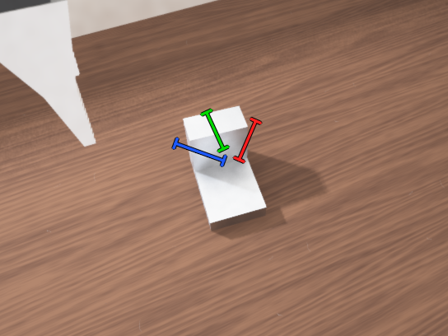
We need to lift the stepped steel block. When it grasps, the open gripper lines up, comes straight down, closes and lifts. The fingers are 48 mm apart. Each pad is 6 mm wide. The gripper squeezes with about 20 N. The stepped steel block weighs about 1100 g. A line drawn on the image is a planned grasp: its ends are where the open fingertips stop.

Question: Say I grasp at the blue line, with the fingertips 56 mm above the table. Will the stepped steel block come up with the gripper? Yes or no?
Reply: No
